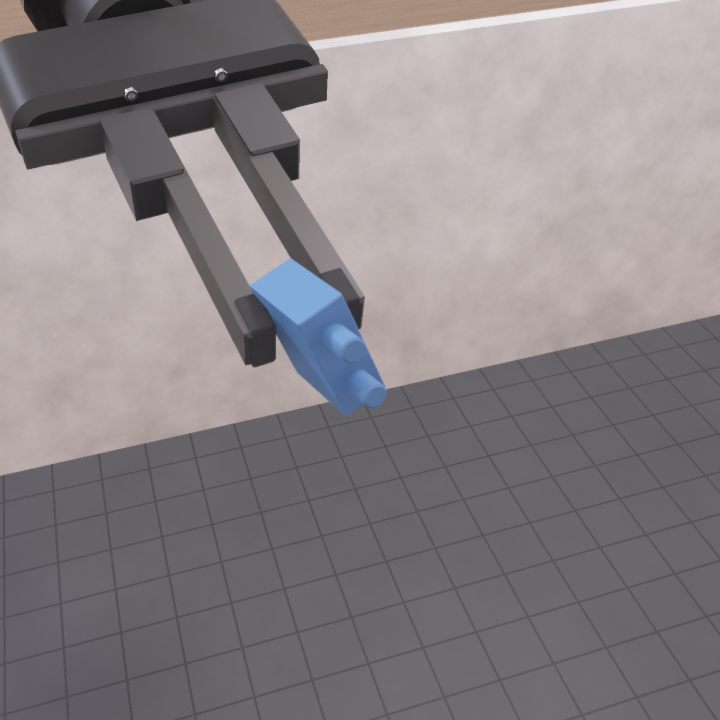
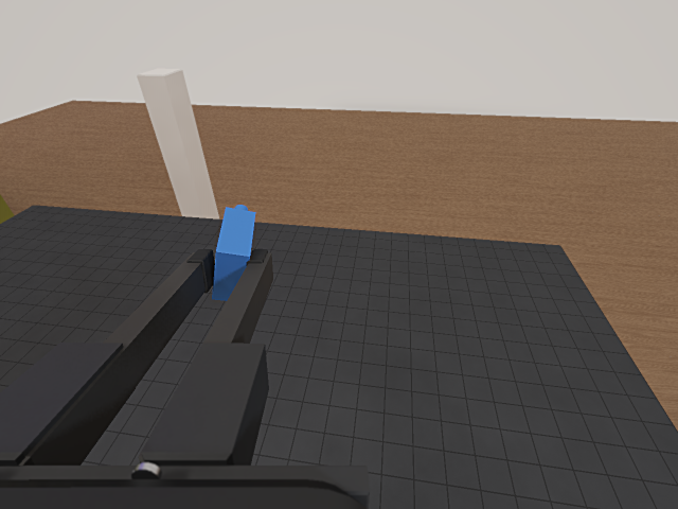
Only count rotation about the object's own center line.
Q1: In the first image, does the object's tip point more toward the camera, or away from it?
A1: toward

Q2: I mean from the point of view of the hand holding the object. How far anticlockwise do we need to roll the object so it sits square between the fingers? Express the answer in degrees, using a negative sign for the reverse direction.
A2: 17
